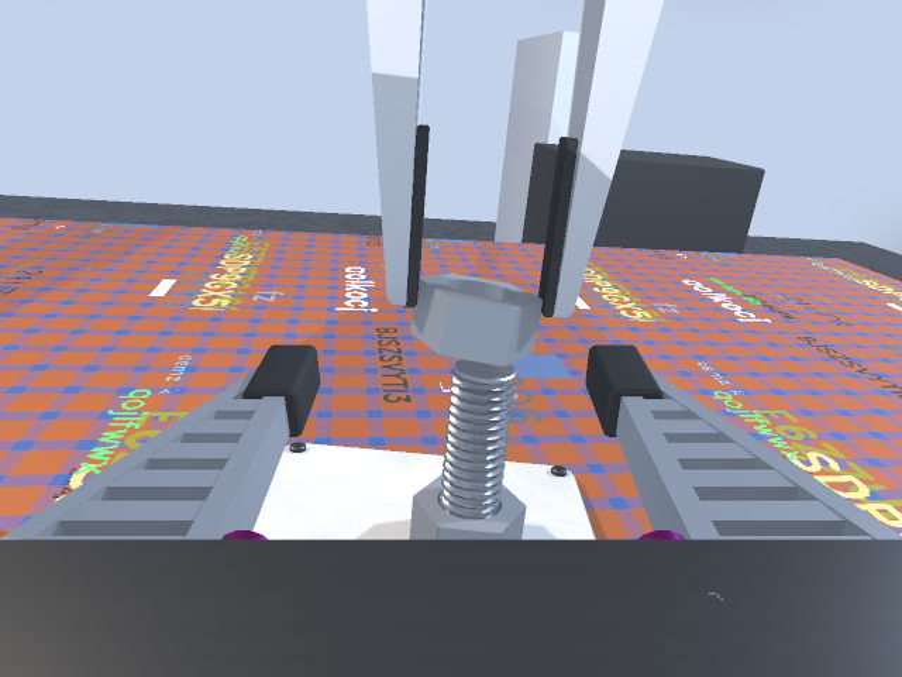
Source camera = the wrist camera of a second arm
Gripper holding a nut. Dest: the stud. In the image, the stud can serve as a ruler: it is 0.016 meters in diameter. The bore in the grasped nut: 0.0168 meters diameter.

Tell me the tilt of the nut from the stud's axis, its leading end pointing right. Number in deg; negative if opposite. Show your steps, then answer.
Leading end at [471, 344]
10 mm back along its center line: [479, 304]
If it were straight, that would be at [475, 303]
The difference has a component of 3.5 px right
At about 4.27 px/mm, that's 3.5 / 4.27 = 0.8 mm
Its rear end leans asin(0.8 / 10) = 5° that way, so its leading end points left
Answer: -5

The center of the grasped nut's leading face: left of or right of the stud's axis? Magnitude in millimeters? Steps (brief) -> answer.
Leading end at [471, 344], stud at [484, 367]
Gap along the axis ≈ 5.7 mm
Pushed straight on, it lands at [468, 366]
Its miss has a component of 15.8 px left
Scale that way ≈ 4.14 px/mm
Offset = 15.8 / 4.14 = 3.8 mm
Answer: left, 3.8 mm

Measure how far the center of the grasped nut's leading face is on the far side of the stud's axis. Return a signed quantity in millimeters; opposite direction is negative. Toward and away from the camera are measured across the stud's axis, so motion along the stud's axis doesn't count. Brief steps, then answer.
Leading end at [471, 344], stud at [484, 367]
Gap along the axis ≈ 5.7 mm
Pushed straight on, it lands at [468, 366]
Its miss has a component of 0.4 px closer to the camera
Scale that way ≈ 1.4 px/mm
Offset = 0.4 / 1.4 = 0.3 mm
Answer: -0.3
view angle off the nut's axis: 73°
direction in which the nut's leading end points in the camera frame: [-0.17, 0.94, 0.29]
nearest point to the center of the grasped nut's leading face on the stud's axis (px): [487, 345]
